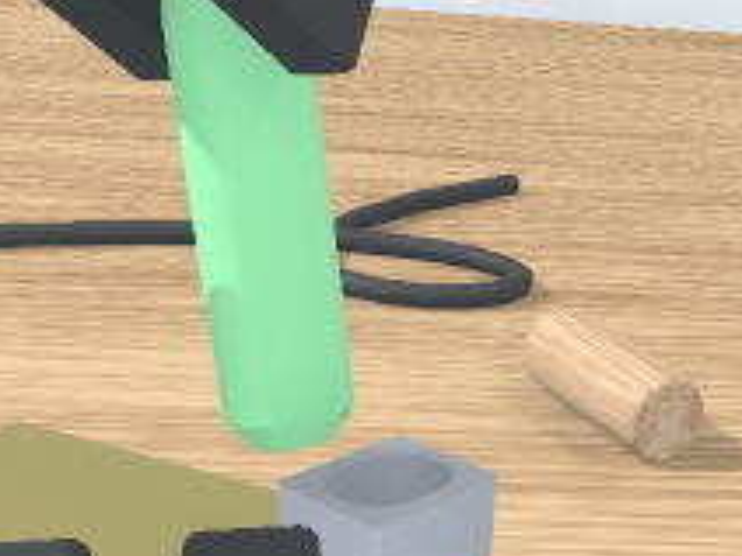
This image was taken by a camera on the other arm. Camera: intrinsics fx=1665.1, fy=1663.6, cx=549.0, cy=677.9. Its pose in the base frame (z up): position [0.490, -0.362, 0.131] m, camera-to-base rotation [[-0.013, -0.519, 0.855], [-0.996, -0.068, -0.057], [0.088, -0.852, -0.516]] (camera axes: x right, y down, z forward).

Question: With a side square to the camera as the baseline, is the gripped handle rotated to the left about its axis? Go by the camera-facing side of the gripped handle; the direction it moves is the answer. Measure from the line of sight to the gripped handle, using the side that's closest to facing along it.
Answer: no

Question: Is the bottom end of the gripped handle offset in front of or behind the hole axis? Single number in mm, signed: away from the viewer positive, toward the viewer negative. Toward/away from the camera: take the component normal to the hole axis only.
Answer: 2.8

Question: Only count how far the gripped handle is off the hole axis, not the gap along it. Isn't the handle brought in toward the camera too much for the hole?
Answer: No

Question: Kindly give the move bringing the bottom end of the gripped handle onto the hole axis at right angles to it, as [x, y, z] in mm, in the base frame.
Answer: [-1.8, -12.3, 0.0]

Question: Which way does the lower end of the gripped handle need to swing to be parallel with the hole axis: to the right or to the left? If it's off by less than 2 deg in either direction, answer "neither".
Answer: left

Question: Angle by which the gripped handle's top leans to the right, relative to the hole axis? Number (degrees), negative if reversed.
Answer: -8

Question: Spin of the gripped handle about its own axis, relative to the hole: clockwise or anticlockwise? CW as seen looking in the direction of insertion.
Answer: clockwise

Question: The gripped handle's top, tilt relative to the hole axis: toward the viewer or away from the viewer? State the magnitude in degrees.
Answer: away, 8 deg

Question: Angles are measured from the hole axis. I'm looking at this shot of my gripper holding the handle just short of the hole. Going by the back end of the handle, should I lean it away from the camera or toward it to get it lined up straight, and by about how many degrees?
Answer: Toward the camera, 8°

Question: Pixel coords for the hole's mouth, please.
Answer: (389, 479)

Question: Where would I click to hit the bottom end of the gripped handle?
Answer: (294, 442)

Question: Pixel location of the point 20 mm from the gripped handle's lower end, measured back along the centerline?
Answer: (272, 282)

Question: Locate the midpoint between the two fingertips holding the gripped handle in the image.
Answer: (256, 25)

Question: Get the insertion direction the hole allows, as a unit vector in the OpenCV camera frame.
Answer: [-0.09, 0.85, 0.52]

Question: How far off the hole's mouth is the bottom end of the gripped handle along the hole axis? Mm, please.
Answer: 3.3 mm

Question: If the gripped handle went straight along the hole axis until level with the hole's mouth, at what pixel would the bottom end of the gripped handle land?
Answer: (294, 466)
